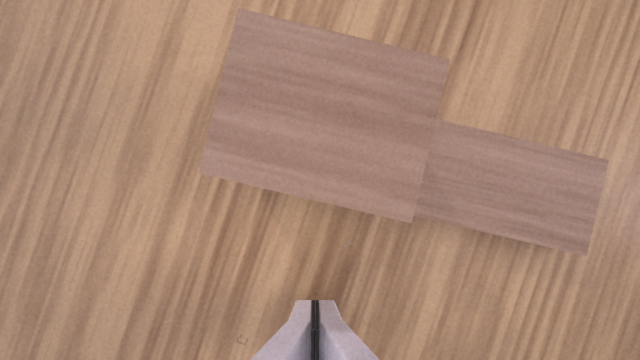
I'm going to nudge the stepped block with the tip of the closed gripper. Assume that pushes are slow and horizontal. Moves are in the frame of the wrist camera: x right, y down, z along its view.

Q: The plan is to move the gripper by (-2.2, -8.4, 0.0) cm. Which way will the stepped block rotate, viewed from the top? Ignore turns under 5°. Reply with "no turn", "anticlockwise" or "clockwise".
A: clockwise

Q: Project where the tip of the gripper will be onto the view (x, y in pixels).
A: (263, 129)

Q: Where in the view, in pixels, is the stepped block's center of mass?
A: (366, 147)
